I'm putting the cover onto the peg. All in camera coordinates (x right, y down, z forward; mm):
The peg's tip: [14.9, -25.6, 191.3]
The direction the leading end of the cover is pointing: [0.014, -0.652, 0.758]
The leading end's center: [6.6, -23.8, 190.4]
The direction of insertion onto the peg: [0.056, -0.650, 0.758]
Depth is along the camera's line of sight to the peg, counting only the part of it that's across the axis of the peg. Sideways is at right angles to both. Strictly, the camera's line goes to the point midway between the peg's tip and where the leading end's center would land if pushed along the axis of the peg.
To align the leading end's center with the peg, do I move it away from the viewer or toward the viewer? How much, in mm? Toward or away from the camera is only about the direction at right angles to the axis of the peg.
0.7 mm toward
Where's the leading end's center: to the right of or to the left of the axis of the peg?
Left
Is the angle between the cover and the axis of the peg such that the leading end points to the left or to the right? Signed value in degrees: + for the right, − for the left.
-2
